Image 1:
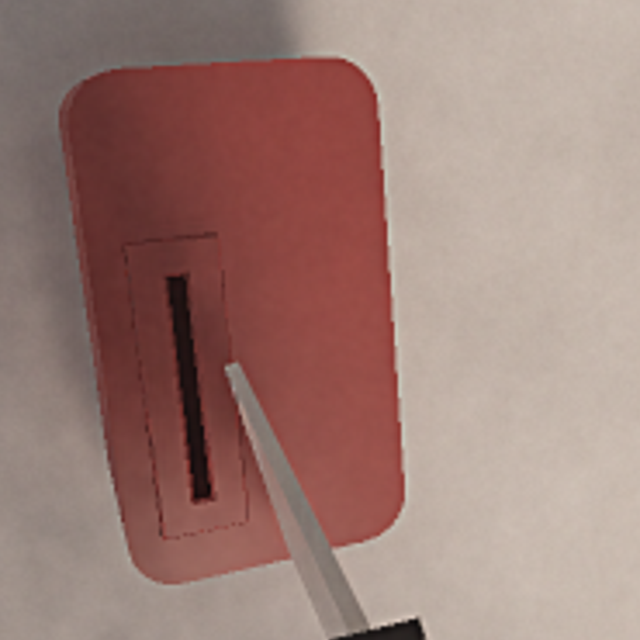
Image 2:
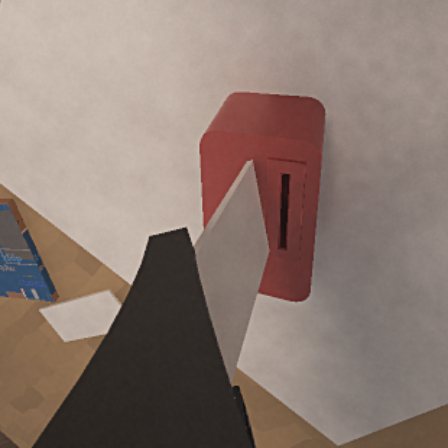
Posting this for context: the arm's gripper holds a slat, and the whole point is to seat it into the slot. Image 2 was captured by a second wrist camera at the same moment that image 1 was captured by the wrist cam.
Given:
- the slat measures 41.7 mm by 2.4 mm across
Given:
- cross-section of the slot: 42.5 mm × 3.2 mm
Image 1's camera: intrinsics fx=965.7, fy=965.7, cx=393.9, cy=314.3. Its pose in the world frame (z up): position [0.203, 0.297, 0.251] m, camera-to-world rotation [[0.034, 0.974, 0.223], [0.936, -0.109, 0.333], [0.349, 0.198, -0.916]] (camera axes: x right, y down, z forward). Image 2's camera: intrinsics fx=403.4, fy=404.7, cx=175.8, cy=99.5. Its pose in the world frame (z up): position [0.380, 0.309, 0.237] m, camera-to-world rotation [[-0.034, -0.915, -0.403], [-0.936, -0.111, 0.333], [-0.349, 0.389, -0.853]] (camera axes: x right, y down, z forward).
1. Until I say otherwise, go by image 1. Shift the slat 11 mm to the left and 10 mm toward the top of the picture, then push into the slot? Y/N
No. Tilt the slat's tail end 12.7 degrees toward the top of the picture, pivoting on its tip. Roll it 13.1 degrees clockwise, as seen from its tail end. Then make that move, and slide it straight in.
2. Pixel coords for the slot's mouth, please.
(190, 391)
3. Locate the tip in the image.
(264, 460)
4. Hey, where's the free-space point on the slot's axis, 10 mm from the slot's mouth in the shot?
(199, 407)
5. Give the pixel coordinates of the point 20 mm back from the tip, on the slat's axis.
(295, 528)
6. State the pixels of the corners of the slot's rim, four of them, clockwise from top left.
(167, 278), (185, 275), (212, 498), (195, 501)
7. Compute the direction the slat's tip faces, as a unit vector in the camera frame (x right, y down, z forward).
[-0.36, -0.41, 0.84]
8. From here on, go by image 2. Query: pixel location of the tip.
(258, 206)
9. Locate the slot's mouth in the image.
(283, 213)
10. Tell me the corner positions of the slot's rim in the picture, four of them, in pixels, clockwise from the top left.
(282, 174), (289, 175), (285, 249), (278, 248)
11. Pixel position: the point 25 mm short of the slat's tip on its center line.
(247, 233)
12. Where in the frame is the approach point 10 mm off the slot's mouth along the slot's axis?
(281, 227)
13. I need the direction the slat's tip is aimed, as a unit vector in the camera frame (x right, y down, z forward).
[0.36, -0.18, 0.92]
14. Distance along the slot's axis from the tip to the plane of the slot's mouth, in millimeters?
12 mm
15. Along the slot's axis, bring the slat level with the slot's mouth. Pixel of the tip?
(263, 190)
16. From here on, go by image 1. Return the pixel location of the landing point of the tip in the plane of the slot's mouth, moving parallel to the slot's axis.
(249, 439)
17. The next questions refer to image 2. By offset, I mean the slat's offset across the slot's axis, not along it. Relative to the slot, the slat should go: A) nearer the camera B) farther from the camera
B
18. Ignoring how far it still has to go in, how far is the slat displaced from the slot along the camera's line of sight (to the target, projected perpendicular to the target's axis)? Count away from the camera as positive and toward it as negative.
-9 mm
